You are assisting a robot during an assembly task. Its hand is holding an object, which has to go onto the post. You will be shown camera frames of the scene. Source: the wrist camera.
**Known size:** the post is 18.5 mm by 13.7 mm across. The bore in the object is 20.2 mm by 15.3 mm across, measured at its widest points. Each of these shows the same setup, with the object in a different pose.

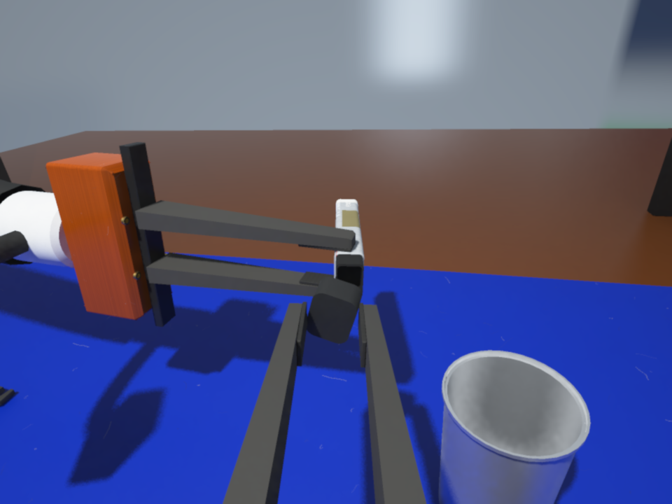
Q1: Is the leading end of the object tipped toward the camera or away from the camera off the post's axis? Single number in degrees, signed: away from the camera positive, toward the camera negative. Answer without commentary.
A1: -6

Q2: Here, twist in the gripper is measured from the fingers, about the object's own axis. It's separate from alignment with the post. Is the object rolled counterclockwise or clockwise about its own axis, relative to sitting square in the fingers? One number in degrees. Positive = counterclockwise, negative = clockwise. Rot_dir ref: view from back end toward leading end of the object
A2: -13

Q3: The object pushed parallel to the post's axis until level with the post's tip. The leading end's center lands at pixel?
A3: [337, 286]

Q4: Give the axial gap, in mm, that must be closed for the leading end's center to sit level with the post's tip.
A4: 14.1 mm

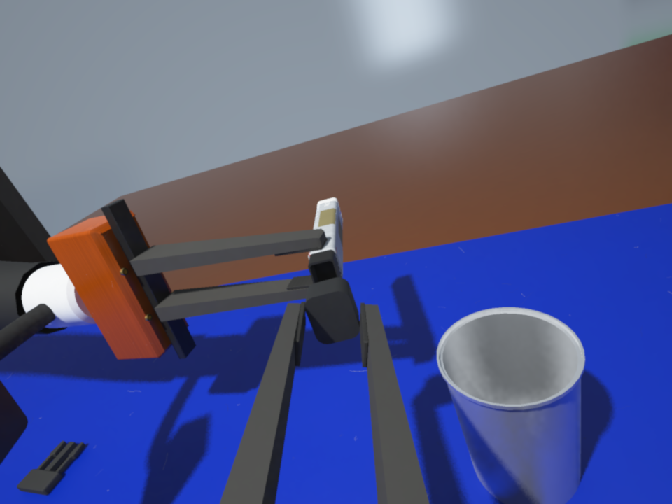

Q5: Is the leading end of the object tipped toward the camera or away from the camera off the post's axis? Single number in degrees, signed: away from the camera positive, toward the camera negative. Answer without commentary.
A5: 0

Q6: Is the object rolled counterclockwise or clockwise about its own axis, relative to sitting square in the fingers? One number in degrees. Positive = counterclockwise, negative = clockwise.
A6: 18

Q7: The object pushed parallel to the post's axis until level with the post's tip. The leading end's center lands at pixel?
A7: [333, 280]

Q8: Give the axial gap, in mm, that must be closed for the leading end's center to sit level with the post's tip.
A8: 22.3 mm

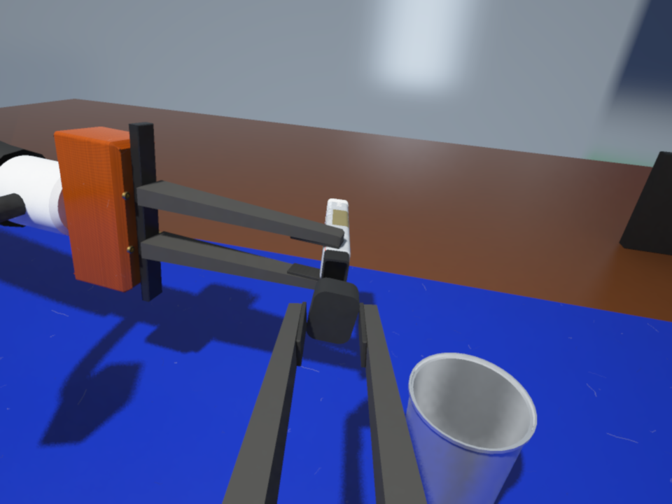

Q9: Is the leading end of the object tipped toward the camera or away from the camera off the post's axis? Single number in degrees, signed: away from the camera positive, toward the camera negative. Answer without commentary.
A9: 0

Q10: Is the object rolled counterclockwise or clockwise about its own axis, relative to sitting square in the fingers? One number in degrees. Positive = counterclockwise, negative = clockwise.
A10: -13

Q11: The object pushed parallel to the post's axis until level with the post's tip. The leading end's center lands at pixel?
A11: [334, 275]

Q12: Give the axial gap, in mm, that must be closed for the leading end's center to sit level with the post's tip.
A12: 27.7 mm

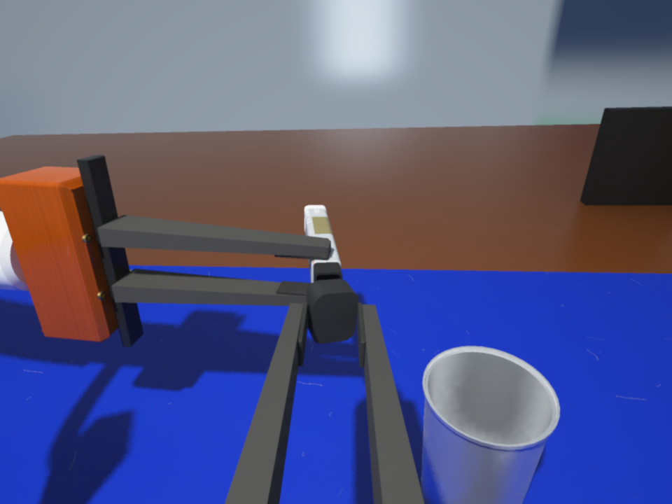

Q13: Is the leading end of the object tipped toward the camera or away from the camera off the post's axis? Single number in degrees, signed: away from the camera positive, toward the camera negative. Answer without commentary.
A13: -2

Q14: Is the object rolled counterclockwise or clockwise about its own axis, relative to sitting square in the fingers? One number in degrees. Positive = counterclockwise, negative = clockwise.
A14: -5

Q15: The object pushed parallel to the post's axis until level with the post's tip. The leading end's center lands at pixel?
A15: [324, 288]

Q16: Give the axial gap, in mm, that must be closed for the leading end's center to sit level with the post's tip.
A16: 14.1 mm

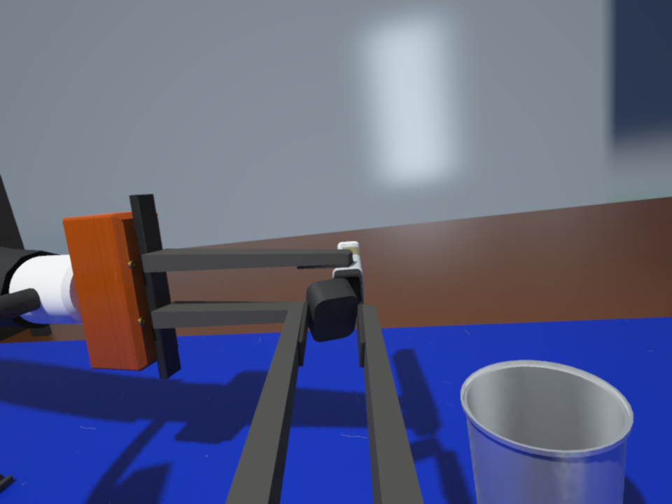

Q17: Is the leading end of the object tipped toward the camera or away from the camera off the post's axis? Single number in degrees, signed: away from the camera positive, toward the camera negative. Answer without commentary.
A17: -24

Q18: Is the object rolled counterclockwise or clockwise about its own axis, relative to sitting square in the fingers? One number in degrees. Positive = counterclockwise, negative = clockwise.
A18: -4

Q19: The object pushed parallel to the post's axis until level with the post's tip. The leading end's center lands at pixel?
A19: [327, 294]

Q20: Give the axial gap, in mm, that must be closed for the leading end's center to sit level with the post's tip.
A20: 9.8 mm

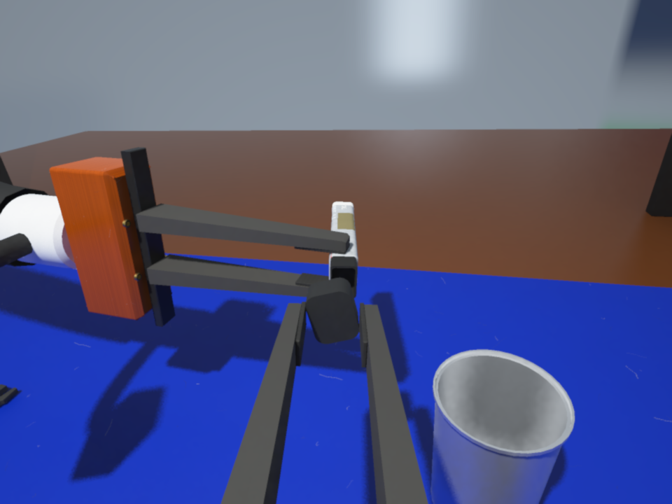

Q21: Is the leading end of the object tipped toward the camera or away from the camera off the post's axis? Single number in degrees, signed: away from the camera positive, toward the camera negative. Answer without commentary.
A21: 0

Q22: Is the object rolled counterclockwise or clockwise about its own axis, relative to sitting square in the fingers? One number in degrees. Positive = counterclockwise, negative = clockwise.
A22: 15

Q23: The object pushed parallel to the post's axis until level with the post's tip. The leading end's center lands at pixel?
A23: [333, 283]

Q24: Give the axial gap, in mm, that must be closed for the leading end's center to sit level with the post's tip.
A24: 19.2 mm

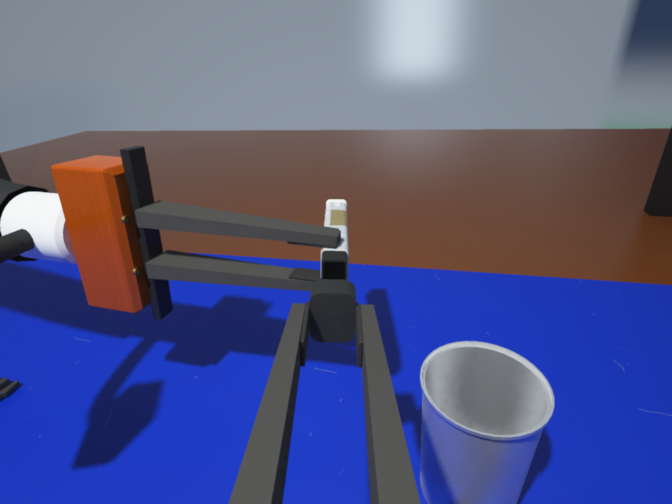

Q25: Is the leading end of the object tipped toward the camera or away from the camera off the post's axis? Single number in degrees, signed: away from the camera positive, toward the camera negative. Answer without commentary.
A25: 0

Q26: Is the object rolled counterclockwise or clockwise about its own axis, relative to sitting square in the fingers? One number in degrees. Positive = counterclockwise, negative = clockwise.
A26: 0

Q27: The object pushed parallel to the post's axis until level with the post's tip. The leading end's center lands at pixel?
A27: [334, 275]

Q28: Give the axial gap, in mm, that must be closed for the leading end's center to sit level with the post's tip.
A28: 27.5 mm

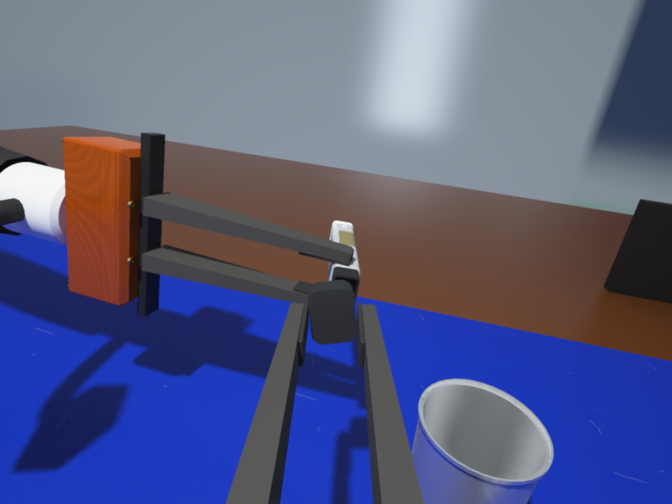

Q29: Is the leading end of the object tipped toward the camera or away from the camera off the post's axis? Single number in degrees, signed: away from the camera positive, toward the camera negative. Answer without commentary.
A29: 5

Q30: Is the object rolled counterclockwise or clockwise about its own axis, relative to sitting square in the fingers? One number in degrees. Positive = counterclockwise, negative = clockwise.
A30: 7

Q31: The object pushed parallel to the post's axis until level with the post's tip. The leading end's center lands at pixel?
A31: [332, 288]

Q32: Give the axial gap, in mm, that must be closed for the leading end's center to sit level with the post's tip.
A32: 19.5 mm
